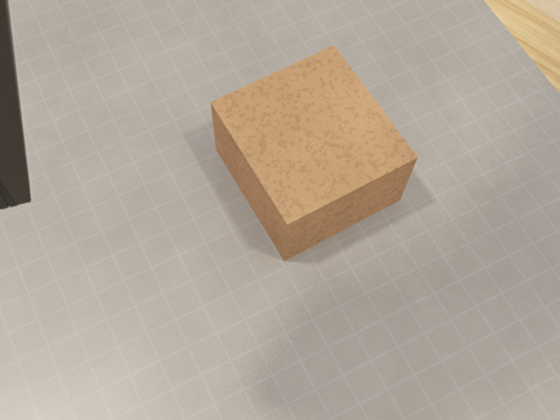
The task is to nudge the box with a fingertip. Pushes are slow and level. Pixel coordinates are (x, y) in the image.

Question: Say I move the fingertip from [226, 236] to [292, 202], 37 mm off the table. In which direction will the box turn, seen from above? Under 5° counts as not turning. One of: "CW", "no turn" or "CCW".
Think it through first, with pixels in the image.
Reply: In the image, it goes mostly right.
The center of mass is at [309, 153]. Projected to the push's height, it's at [310, 142].
The push's line passes below the center of mass.
Pushing right, below the center of mass, turns it counterclockwise.
Answer: CCW
